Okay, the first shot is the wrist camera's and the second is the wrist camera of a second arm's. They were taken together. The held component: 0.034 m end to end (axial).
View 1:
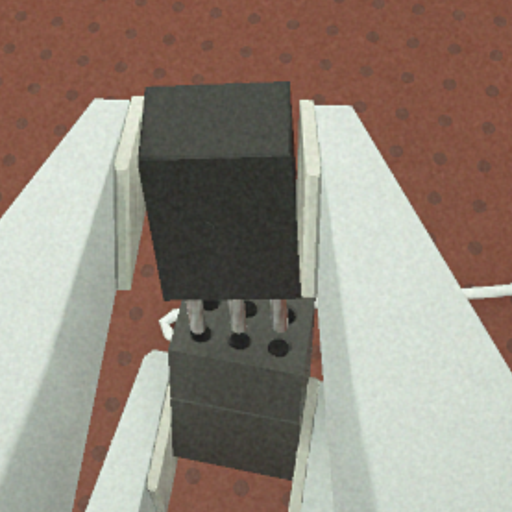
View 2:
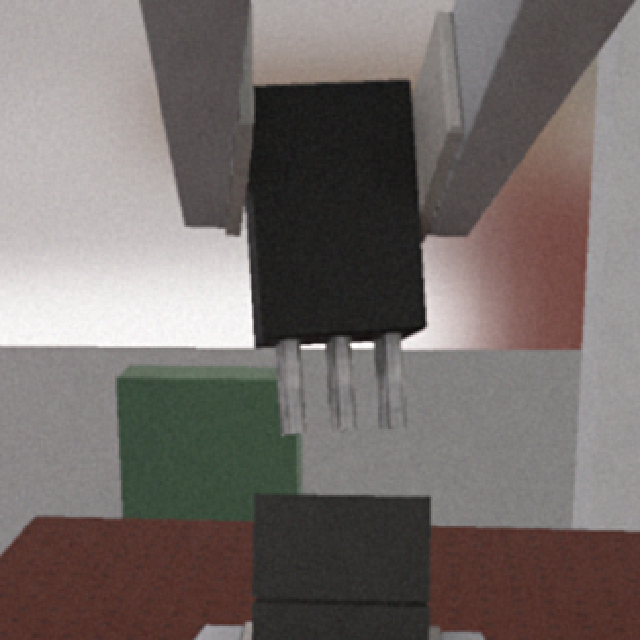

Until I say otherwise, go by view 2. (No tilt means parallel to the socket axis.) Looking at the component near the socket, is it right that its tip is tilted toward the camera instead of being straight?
No
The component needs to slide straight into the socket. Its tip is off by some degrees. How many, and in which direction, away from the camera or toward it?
2.5 degrees, away from the camera.
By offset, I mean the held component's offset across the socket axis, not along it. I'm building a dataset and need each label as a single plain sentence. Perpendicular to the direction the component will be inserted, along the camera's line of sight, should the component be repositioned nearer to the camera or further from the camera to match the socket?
It should be repositioned further from the camera.
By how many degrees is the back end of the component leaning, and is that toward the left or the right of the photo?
4.6°, toward the left.
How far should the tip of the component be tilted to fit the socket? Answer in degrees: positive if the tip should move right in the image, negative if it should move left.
-4.6°
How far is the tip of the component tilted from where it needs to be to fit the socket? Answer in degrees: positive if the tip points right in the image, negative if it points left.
+4.6°
